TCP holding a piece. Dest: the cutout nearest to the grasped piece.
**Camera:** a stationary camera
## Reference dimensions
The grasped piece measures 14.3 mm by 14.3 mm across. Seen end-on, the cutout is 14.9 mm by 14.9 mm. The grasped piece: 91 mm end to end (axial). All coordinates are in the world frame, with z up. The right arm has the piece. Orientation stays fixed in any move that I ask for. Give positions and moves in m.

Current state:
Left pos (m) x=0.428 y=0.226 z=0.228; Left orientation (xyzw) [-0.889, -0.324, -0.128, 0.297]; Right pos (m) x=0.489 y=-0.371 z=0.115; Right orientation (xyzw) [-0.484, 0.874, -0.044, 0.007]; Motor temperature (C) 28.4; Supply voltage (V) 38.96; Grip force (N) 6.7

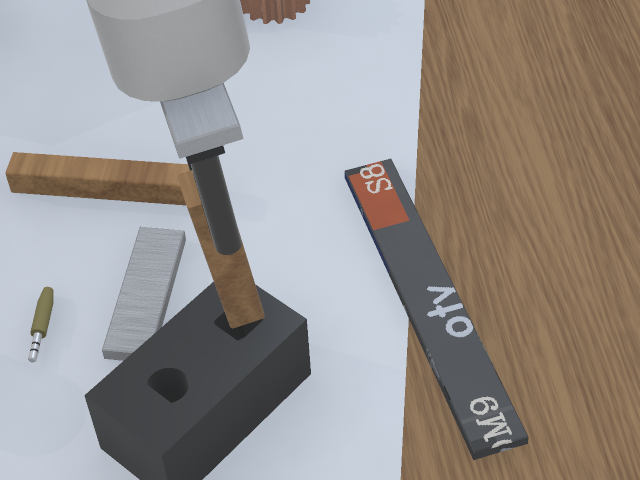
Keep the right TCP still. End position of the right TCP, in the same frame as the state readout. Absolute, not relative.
x=0.489 y=-0.371 z=0.115
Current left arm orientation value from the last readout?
[-0.889, -0.324, -0.128, 0.297]
